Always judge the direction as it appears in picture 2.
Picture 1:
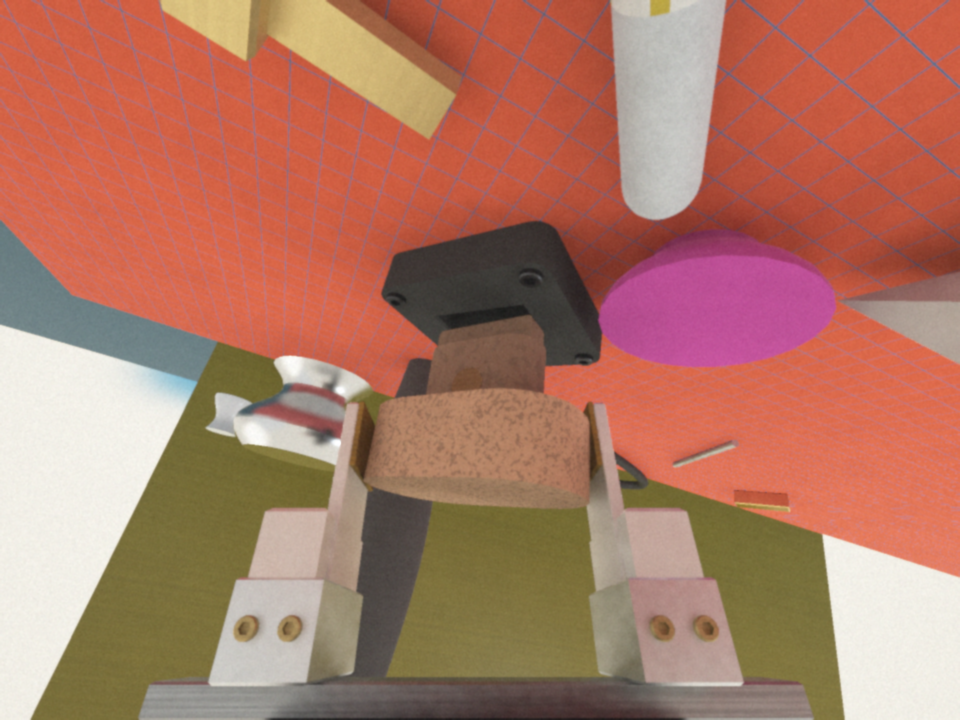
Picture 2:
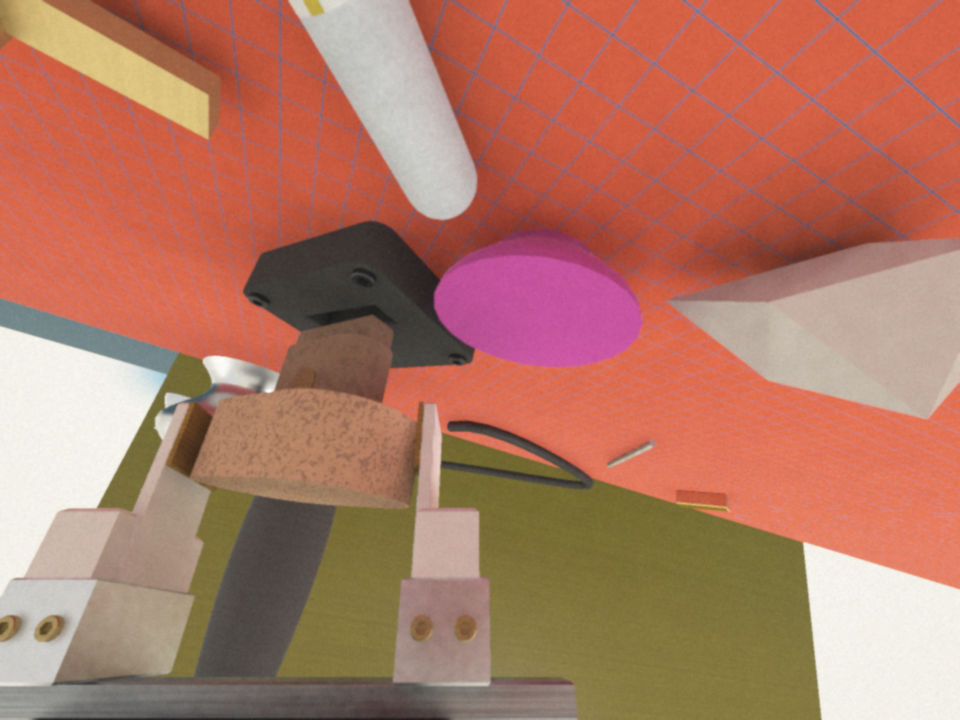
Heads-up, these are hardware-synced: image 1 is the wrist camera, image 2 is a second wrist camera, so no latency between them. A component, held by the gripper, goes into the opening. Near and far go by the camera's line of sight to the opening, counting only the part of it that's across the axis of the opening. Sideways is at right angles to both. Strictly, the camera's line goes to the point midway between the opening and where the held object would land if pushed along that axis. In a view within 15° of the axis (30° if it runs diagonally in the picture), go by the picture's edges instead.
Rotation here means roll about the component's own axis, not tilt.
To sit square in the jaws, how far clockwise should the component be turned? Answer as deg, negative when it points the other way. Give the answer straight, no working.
30
